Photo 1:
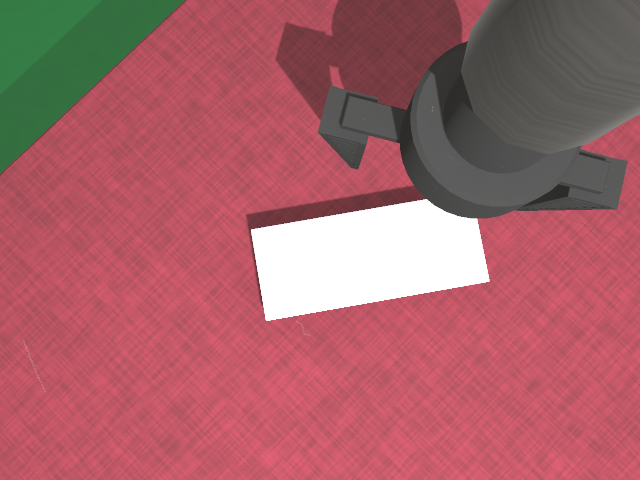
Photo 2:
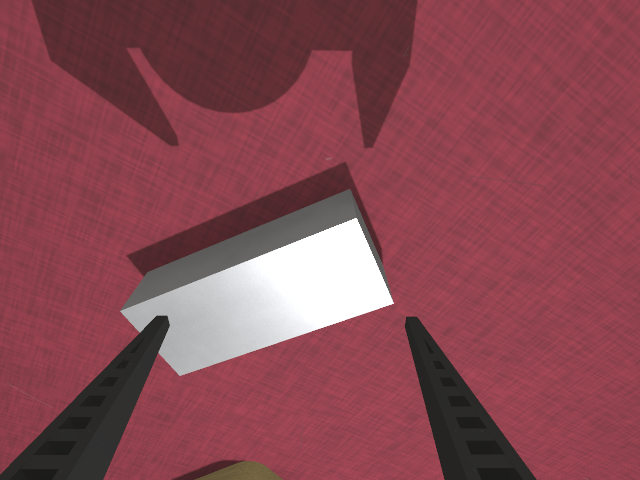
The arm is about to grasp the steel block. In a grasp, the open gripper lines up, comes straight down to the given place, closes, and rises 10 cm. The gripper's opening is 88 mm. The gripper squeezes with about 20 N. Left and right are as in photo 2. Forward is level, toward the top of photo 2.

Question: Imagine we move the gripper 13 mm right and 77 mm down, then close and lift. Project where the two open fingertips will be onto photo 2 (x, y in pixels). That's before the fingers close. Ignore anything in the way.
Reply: (241, 224) and (400, 225)

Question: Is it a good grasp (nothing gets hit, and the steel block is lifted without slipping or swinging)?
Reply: No.
